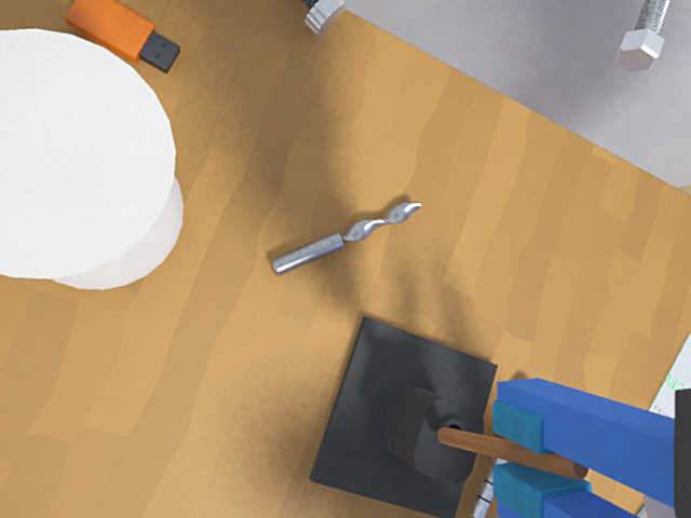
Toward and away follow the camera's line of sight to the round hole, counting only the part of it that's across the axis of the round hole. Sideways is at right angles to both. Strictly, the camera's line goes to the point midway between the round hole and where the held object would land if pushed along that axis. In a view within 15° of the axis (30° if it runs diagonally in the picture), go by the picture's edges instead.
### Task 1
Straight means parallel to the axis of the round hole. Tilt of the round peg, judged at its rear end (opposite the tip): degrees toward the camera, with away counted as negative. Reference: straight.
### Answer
5°

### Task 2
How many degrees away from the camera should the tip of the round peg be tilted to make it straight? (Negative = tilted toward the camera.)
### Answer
-5°

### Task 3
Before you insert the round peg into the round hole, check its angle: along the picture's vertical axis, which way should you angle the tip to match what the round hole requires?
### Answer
Up

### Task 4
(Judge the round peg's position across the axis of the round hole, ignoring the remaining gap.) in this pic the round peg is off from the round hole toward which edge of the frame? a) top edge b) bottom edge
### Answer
b

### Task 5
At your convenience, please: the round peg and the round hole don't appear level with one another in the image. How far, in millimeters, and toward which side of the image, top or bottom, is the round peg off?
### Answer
Toward the bottom, 2.2 mm

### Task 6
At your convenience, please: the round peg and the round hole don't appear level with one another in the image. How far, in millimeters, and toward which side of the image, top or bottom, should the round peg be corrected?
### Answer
Toward the top, 2.2 mm

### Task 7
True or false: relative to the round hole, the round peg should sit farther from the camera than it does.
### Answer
True

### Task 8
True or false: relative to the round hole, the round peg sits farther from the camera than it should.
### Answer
False

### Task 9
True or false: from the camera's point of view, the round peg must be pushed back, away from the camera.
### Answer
True
